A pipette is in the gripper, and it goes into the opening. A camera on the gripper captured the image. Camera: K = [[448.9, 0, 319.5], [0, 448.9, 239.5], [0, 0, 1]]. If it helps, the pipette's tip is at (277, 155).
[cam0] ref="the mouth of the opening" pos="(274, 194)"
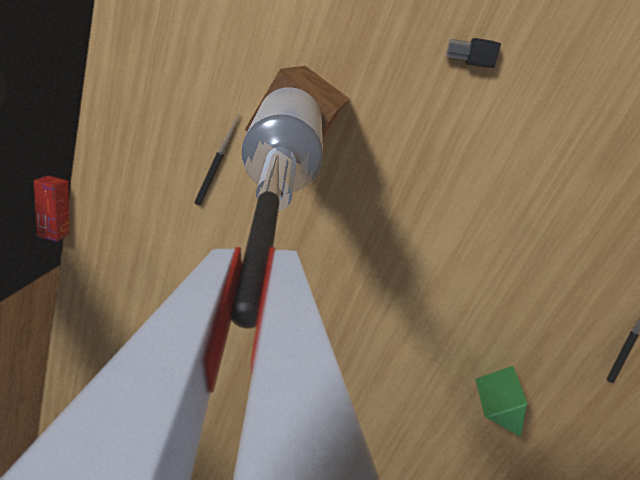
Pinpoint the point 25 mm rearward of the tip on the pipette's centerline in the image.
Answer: (272, 183)
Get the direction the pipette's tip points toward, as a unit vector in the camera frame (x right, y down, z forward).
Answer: [-0.02, -0.51, 0.86]
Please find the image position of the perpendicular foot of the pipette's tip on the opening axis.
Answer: (274, 195)
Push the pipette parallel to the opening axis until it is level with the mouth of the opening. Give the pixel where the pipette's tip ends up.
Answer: (277, 155)
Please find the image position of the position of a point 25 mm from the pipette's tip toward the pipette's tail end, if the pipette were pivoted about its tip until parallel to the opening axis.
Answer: (271, 180)
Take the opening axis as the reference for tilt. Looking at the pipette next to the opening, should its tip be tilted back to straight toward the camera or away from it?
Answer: Its tip should be tilted back away from the camera.
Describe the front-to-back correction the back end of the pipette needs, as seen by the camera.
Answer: Leaning toward the camera
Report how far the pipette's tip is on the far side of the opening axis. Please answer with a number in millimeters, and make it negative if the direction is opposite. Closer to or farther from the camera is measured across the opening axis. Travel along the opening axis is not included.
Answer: -15.5
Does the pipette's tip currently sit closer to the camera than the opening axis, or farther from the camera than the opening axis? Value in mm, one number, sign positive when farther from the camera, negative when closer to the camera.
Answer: -15.5
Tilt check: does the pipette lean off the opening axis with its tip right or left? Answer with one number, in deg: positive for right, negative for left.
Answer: -1
